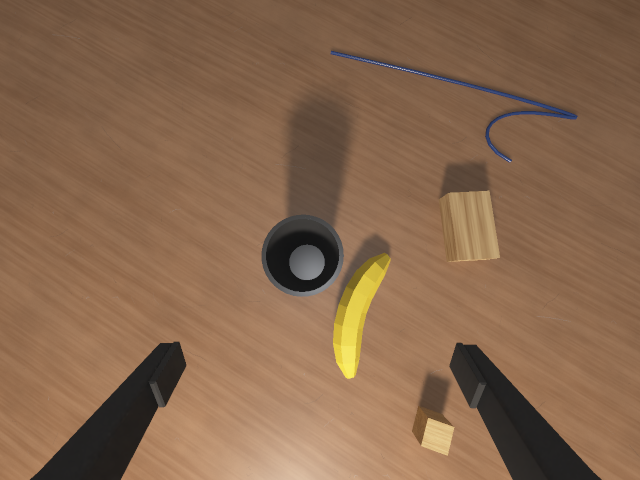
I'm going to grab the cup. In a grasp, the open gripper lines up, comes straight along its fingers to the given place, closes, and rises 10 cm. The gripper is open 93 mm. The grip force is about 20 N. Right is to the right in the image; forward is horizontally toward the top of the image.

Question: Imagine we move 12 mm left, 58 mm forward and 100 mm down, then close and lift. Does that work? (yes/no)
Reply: no

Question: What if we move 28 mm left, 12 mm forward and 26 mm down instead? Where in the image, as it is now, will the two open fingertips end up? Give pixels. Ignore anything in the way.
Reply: [151, 308] and [358, 309]

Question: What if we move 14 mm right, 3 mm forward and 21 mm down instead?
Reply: [242, 332] and [461, 332]
